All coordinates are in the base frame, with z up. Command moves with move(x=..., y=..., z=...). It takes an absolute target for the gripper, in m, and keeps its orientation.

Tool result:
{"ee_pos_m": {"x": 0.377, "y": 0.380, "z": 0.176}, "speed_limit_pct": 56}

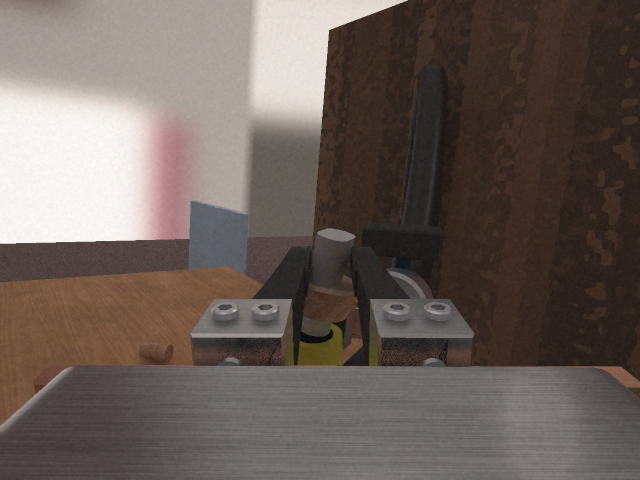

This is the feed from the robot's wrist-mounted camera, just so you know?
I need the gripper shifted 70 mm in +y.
move(x=0.377, y=0.450, z=0.176)
